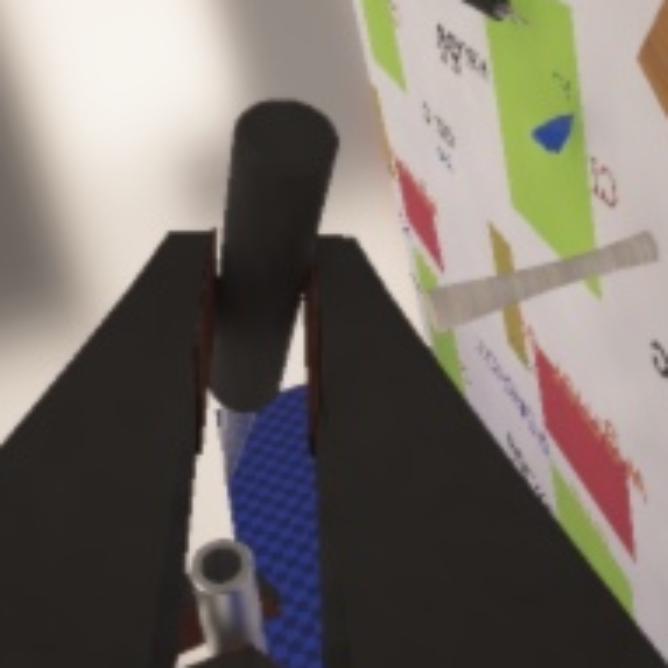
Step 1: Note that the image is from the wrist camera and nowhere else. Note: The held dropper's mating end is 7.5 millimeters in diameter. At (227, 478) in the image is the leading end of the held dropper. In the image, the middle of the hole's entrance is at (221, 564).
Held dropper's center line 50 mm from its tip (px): (250, 344)
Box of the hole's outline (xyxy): [200, 546, 242, 583]
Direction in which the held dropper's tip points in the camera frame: [-0.12, 0.61, 0.79]
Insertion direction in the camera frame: [0.08, 0.80, 0.60]
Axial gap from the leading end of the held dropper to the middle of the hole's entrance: 22.6 mm
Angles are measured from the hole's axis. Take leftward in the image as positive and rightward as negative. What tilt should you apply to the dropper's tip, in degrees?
-8°
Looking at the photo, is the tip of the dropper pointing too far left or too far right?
It's pointing too far left.
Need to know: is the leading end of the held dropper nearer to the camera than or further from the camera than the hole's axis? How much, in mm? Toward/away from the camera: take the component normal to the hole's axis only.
Further, 2.7 mm
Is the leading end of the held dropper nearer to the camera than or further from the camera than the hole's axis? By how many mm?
Further, 2.7 mm
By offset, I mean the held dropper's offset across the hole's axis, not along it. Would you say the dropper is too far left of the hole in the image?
No
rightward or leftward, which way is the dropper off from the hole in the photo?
rightward
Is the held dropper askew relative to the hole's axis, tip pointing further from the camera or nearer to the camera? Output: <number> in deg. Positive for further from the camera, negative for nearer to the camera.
18
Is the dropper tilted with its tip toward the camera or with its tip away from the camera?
It's tilted 18° with its tip away from the camera.
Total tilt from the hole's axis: 19°
